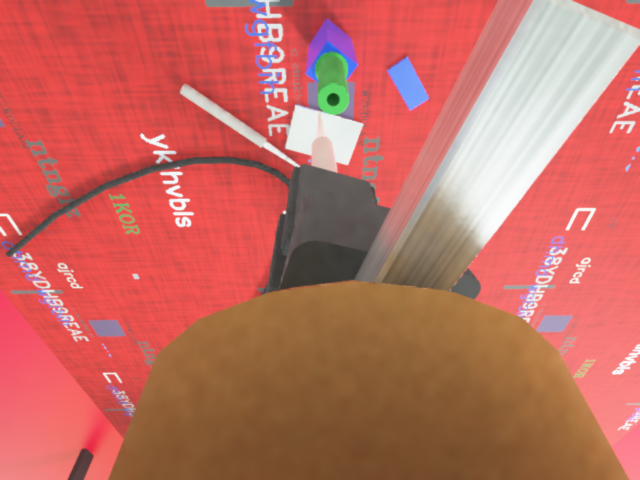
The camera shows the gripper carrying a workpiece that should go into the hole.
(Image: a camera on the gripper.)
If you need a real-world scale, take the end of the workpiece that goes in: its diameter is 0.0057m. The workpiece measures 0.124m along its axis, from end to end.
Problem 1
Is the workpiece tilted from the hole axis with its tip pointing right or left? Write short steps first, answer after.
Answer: Tip at (319, 113)
50 mm back along its center line: (322, 148)
If it were straight, that would be at (318, 161)
The difference has a component of 4.3 px right
At about 2.52 px/mm, that's 4.3 / 2.52 = 1.7 mm
Its rear end leans asin(1.7 / 50) = 2° that way, so its tip points left
Answer: left

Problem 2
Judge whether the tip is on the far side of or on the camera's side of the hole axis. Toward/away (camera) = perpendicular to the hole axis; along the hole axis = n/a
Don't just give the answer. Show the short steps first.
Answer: Tip at (319, 113), hole at (333, 99)
Gap along the axis ≈ 0.2 mm
Pushed straight in, it lands at (319, 113)
Its miss has a component of 13.3 px away from the camera
Scale that way ≈ 1.99 px/mm
Offset = 13.3 / 1.99 = 6.7 mm
Answer: far side

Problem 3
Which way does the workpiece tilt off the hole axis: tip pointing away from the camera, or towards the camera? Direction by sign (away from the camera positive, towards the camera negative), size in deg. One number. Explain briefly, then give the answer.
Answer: Tip at (319, 113)
50 mm back along its center line: (322, 148)
If it were straight, that would be at (318, 161)
The difference has a component of 12.6 px towards the camera
At about 2.29 px/mm, that's 12.6 / 2.29 = 5.5 mm
Its rear end leans asin(5.5 / 50) = 6° that way, so its tip points away from the camera
Answer: 6
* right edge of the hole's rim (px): (339, 99)
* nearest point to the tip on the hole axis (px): (333, 99)
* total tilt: 7°
